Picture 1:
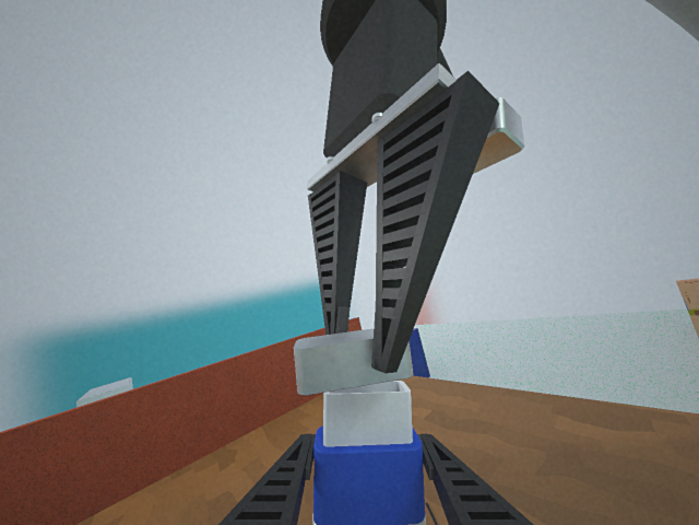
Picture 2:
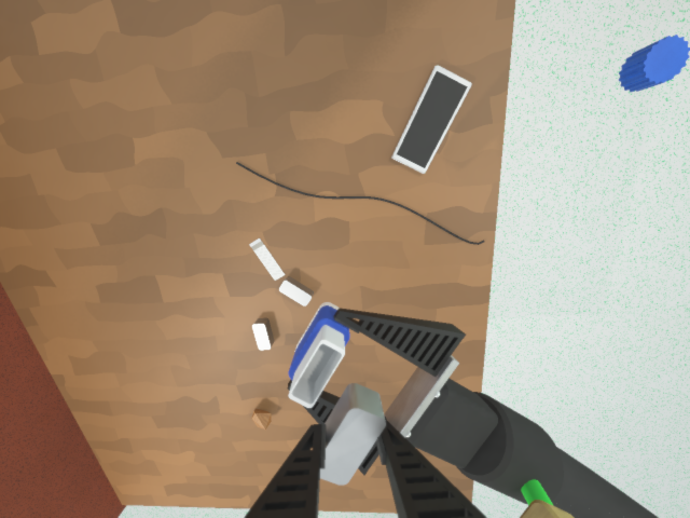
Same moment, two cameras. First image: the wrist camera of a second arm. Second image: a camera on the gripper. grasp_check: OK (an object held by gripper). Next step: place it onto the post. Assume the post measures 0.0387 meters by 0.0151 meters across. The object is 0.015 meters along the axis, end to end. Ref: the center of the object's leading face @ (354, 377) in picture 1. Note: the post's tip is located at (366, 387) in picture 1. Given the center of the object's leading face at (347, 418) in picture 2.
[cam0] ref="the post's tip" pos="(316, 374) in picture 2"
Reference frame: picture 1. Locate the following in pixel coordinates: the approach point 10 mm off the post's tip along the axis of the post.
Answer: (365, 364)
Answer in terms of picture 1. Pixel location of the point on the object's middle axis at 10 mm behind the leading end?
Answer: (351, 350)
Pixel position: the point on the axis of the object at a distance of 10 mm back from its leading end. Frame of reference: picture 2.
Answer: (348, 437)
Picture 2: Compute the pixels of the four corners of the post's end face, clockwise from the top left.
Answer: (322, 338), (346, 351), (311, 409), (286, 397)
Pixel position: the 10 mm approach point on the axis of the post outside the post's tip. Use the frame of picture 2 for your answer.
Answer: (315, 386)
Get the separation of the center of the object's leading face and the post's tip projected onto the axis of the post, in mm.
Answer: 11.3 mm
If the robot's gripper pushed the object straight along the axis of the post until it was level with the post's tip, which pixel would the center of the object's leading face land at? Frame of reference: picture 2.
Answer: (346, 403)
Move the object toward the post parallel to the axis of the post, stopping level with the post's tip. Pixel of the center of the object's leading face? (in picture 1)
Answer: (355, 409)
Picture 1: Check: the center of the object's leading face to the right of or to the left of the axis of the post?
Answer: left
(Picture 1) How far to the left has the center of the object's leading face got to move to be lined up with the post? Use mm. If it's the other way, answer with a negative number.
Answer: -4.7
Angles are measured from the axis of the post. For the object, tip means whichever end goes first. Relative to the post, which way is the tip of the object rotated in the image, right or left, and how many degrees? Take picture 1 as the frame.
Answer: Right, 6 degrees
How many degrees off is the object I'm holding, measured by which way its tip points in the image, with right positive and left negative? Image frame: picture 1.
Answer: 6°
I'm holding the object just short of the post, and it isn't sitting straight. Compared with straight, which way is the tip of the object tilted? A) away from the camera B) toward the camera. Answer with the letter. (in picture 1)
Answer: A
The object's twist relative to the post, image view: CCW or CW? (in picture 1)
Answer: CCW
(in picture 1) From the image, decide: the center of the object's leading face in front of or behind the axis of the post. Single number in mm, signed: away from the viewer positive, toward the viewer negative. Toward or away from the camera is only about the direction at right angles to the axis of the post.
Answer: -23.2
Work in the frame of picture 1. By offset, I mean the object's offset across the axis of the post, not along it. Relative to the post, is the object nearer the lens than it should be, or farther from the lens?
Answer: Nearer
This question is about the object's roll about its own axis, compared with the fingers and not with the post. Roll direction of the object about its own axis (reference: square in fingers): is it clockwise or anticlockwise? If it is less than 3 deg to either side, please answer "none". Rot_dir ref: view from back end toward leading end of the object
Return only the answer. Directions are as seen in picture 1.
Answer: clockwise
